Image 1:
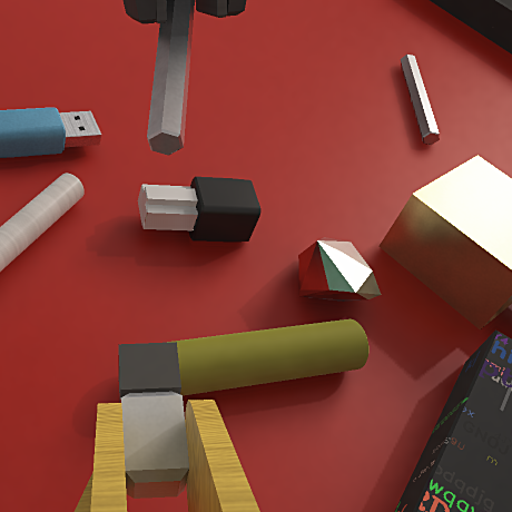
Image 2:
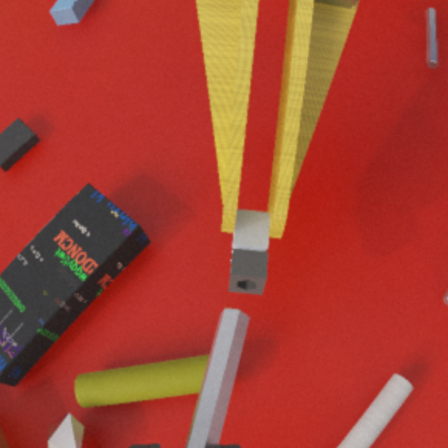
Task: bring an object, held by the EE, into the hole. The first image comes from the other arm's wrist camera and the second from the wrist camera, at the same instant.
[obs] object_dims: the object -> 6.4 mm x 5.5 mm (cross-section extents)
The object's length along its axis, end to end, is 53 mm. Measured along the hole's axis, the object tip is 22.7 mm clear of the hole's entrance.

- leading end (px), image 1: (165, 144)
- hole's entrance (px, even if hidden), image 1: (146, 357)
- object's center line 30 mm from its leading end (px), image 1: (176, 24)
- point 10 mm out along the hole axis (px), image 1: (142, 310)
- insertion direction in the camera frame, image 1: [0.04, 0.82, -0.57]
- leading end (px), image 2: (235, 314)
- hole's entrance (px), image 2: (246, 285)
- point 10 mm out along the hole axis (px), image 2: (244, 316)
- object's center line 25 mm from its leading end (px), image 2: (205, 430)
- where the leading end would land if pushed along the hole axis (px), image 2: (242, 223)
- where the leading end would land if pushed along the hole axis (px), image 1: (177, 256)
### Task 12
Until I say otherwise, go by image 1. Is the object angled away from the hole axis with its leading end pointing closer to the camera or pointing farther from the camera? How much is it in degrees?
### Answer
farther, 1 degree
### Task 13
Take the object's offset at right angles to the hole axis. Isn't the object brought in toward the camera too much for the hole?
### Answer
Yes
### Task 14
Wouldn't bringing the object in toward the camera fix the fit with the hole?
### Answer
No
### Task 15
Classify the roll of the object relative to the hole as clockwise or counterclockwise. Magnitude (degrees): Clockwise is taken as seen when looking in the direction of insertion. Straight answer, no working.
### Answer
clockwise, 14 degrees
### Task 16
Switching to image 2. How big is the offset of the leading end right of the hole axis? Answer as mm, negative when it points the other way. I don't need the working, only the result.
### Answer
-2.2
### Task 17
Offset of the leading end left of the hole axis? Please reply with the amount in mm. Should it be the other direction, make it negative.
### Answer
2.2
